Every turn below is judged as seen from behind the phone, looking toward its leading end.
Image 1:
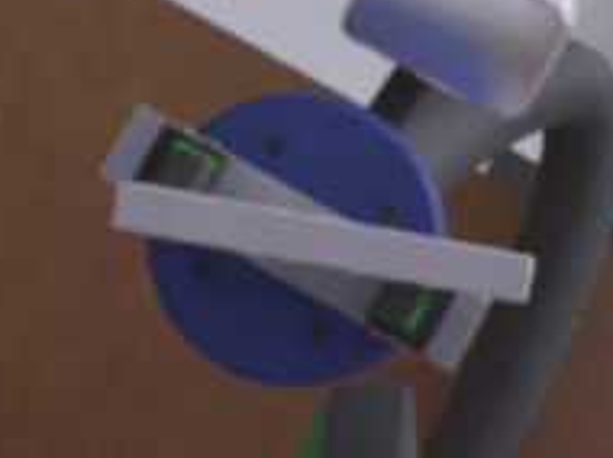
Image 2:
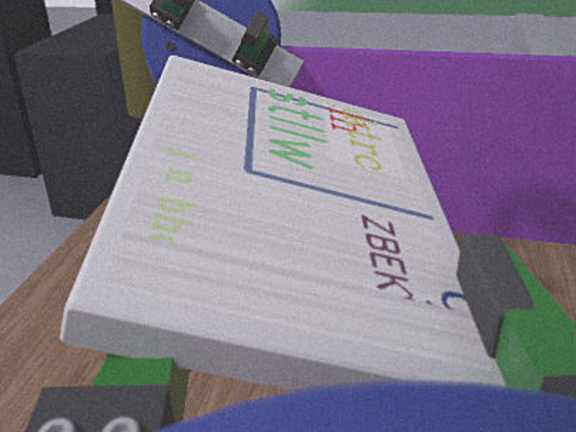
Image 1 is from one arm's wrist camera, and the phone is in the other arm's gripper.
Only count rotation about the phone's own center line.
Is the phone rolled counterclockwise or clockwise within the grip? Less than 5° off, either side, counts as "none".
clockwise
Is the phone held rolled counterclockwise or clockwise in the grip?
clockwise
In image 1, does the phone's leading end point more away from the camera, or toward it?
toward
